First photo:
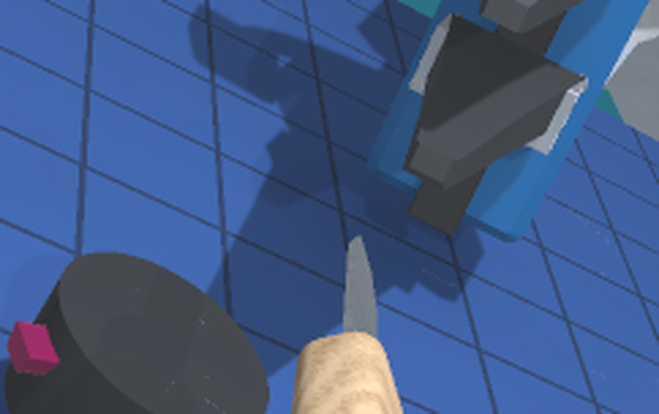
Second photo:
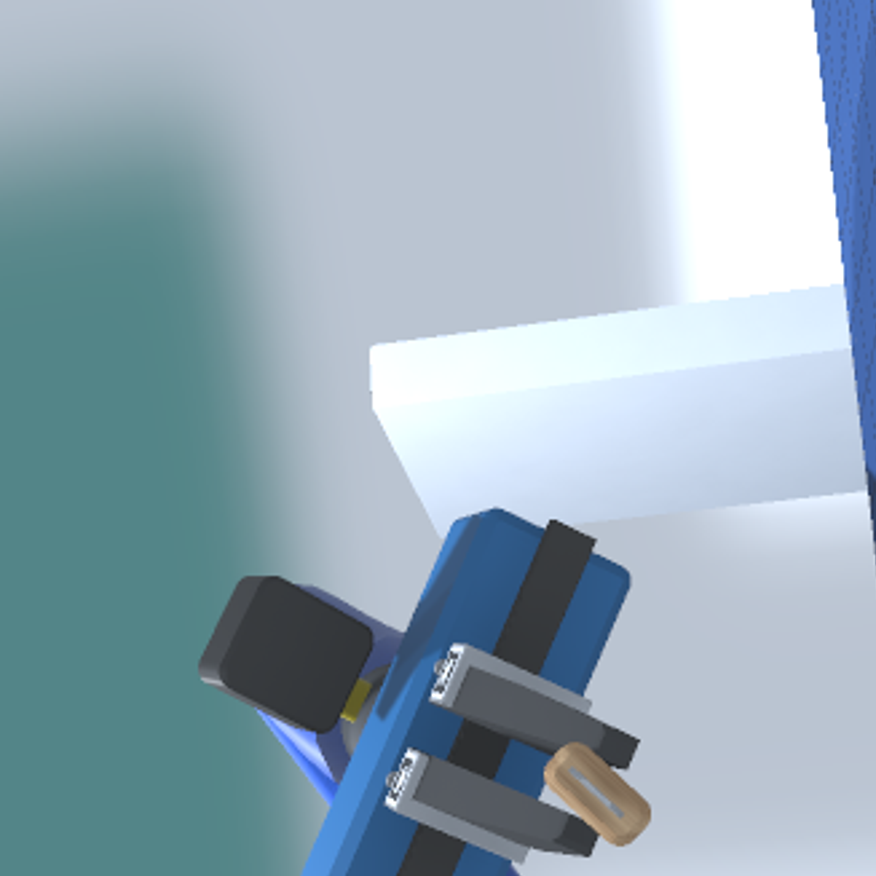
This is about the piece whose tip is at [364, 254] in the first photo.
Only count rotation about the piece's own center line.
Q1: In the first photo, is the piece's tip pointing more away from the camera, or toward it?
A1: Away

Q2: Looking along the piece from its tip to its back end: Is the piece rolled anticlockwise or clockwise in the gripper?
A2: Clockwise

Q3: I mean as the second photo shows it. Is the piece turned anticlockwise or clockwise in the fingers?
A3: Clockwise

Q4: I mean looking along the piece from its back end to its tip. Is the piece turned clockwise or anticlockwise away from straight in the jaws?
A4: Anticlockwise

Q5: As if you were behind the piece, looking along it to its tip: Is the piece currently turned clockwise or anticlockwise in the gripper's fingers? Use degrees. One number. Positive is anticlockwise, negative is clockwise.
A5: 19
